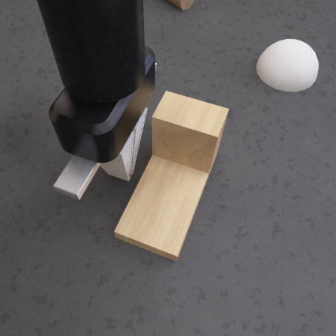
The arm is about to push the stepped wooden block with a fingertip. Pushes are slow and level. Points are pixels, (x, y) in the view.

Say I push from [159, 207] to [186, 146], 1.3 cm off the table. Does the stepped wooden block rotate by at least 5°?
No.
